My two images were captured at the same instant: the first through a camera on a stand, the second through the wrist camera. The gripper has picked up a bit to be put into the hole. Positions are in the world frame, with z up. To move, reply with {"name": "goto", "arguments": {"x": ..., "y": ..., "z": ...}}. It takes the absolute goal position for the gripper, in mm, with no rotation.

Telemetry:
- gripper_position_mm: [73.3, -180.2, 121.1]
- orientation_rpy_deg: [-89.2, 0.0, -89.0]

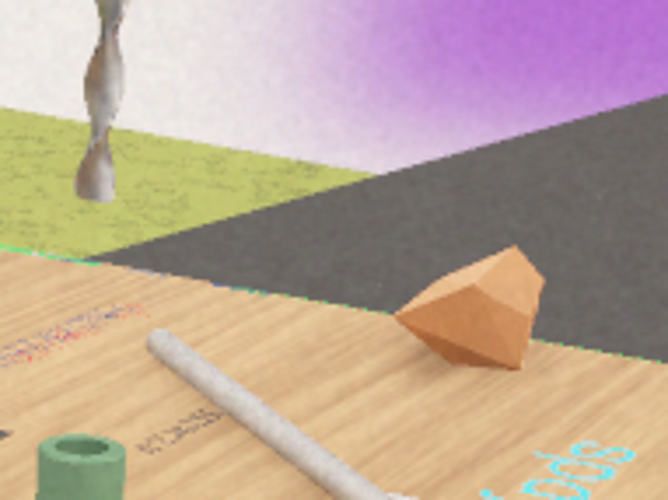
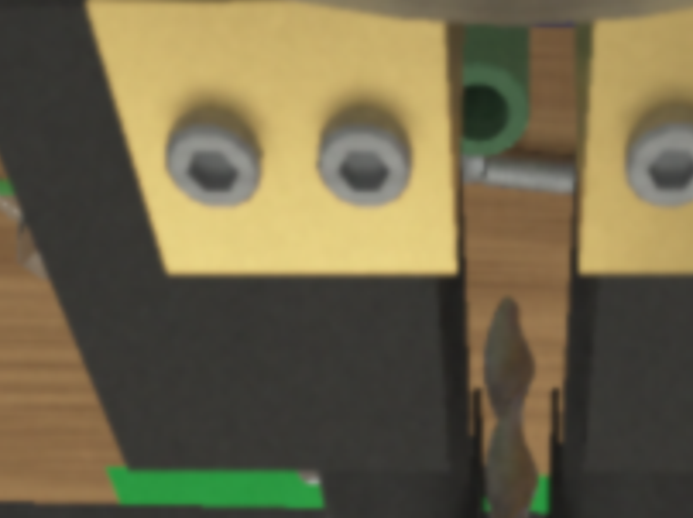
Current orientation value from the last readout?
[-89.2, 0.0, -89.0]
